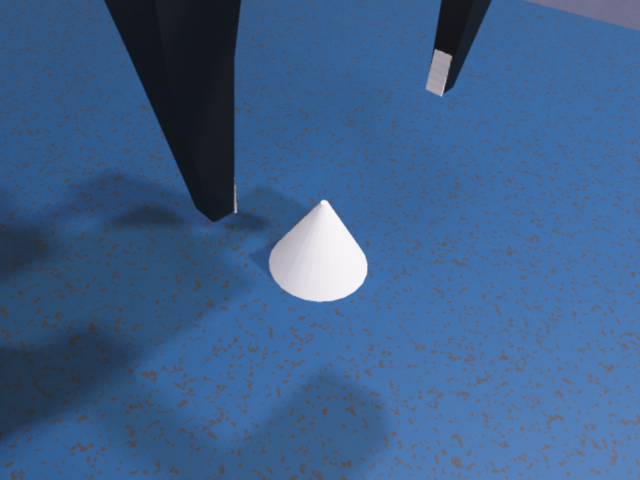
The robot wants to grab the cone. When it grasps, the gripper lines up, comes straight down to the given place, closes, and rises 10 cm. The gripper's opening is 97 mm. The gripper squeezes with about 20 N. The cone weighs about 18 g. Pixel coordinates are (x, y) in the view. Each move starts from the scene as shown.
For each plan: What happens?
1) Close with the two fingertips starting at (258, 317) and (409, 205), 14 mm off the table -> It slips out of the fingers as they lift.
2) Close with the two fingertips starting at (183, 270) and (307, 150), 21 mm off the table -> The fingers miss it, and close on air.
